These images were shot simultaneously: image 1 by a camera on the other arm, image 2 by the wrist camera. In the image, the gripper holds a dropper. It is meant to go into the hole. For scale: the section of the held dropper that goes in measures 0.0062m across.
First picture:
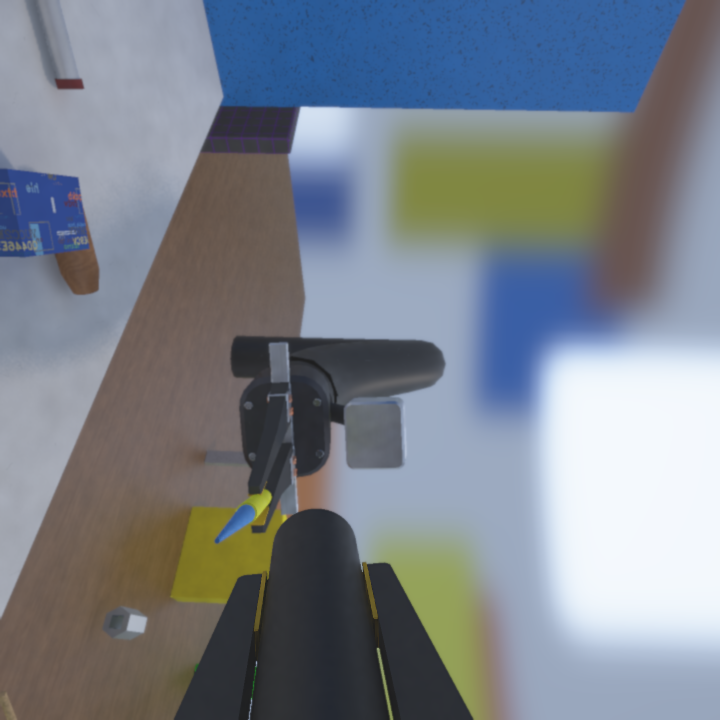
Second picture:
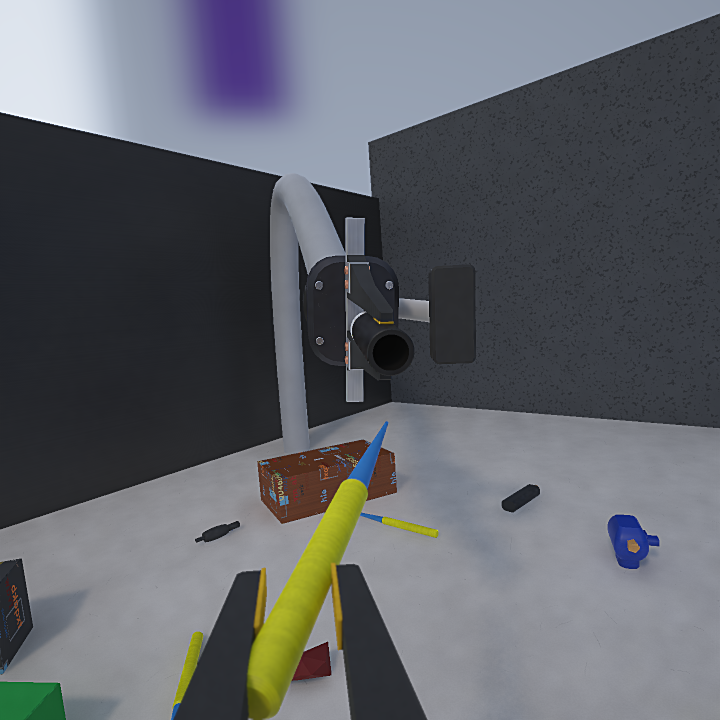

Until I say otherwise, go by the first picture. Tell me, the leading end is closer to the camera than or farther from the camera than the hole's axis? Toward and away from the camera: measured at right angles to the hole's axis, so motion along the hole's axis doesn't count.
farther
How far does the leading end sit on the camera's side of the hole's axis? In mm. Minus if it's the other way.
-8.3
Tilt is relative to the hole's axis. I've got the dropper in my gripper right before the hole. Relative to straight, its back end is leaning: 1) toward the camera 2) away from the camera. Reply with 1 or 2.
2
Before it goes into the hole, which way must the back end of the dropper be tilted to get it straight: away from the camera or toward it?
The back end must be tilted 20° toward the camera.
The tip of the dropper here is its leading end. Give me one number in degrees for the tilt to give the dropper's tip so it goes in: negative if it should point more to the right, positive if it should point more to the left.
-4°
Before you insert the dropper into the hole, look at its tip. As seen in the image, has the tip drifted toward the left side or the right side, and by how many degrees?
The left side, 4 degrees
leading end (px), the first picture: [216, 541]
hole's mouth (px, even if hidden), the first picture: [314, 546]
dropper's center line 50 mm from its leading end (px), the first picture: [245, 514]
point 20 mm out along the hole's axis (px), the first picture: [313, 504]
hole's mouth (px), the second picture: [390, 352]
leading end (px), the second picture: [386, 422]
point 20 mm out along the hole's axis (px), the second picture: [402, 364]
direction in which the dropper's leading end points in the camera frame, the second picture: [0.23, -0.24, 0.94]
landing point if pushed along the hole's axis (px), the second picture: [381, 412]
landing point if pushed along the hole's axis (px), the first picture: [206, 569]
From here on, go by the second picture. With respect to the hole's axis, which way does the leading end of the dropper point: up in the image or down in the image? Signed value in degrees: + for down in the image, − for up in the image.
-1
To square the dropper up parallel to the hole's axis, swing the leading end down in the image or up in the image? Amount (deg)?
down, 1°
